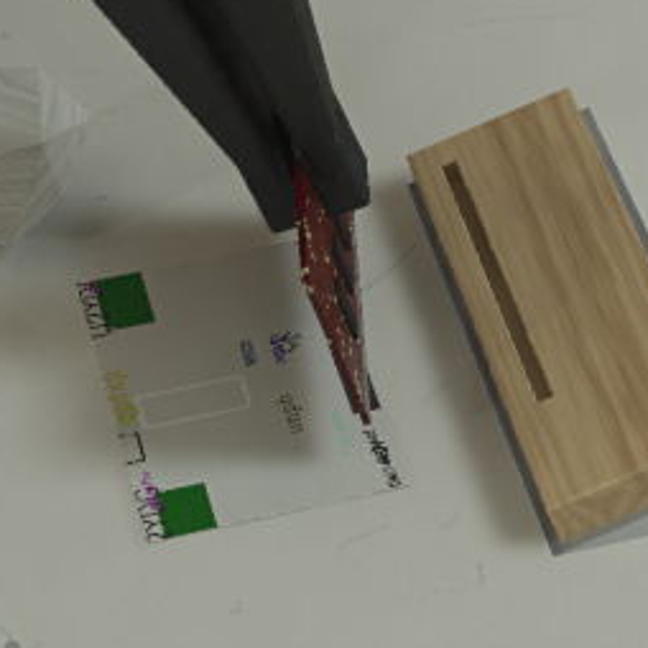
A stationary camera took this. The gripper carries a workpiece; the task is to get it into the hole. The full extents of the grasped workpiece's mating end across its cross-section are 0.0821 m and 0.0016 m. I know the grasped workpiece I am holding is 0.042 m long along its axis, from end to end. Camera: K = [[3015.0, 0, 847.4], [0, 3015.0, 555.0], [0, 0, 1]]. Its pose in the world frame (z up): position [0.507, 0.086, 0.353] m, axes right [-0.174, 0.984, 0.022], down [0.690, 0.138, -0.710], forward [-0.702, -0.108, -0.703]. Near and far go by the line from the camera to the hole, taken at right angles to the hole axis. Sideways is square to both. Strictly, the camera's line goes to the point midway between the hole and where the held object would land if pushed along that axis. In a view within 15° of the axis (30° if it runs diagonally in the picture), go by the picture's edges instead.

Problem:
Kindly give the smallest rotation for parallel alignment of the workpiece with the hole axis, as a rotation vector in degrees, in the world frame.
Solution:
[3, 2, 0]
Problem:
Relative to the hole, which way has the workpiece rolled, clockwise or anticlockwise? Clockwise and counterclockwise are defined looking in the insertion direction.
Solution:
clockwise
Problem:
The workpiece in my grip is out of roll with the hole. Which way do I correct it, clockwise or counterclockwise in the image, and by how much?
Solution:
Counterclockwise, by 10°.
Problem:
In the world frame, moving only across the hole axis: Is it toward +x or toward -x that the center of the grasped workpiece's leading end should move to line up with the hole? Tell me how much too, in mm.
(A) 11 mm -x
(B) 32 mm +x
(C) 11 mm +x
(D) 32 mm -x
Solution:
A
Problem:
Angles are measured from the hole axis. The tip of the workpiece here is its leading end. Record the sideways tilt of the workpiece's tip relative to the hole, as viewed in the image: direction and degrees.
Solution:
Left, 4°
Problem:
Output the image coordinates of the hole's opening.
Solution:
(493, 275)
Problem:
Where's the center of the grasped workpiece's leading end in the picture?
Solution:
(357, 292)
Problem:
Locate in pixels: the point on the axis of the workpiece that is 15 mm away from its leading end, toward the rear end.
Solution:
(336, 241)
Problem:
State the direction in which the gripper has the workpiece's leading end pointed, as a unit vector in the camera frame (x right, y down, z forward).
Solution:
[0.17, 0.65, 0.74]
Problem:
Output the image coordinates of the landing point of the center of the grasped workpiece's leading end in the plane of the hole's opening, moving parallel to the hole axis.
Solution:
(371, 320)
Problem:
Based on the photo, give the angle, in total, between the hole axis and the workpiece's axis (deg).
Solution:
4
